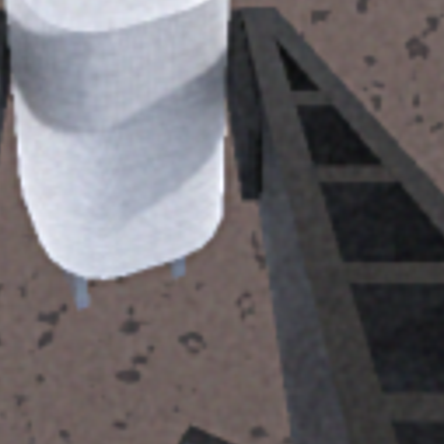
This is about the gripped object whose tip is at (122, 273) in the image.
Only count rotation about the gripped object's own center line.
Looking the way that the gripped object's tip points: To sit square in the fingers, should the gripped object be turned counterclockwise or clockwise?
clockwise
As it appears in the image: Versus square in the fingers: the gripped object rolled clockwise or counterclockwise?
counterclockwise
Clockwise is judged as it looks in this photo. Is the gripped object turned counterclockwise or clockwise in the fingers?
counterclockwise
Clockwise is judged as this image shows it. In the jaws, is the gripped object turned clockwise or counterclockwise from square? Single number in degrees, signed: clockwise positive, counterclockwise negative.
-20
